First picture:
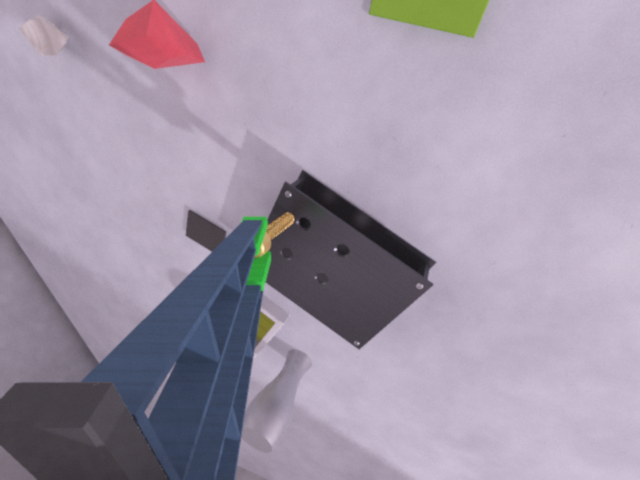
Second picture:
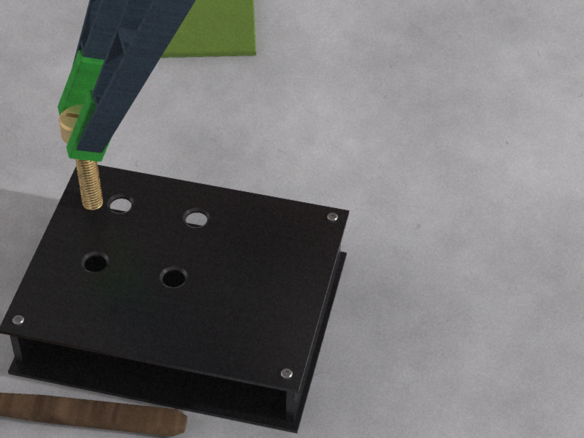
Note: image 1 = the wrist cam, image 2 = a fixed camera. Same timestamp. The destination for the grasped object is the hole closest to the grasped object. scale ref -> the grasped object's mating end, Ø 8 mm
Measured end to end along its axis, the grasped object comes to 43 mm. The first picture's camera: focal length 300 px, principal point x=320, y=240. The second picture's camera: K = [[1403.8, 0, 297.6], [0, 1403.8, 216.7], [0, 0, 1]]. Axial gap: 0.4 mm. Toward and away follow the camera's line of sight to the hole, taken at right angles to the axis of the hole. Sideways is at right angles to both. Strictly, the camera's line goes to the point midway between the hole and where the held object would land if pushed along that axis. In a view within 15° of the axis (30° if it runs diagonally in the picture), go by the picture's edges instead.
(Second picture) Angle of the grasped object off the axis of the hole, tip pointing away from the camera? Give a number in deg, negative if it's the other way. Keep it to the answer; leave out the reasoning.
-4
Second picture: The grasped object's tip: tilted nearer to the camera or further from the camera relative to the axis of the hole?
Nearer
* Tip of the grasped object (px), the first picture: x=289, y=218
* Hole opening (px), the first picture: x=303, y=223
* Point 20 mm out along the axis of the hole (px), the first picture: x=289, y=238
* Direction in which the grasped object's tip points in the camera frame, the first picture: [0.38, -0.40, 0.83]
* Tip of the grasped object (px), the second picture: x=92, y=203
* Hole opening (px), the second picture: x=120, y=203
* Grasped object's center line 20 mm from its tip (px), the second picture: x=86, y=164
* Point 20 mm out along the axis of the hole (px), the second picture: x=116, y=167
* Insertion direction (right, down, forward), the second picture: [-0.02, 0.67, 0.74]
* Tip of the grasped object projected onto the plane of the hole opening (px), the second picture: x=93, y=204
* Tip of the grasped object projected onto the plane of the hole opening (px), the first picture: x=289, y=217
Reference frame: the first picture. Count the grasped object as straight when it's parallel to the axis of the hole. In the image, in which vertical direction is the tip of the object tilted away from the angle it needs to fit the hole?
Down
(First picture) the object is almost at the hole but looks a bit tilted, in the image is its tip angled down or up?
its tip is angled down.
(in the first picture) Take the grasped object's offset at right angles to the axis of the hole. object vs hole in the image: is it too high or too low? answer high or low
high
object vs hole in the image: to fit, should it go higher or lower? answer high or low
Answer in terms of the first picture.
low
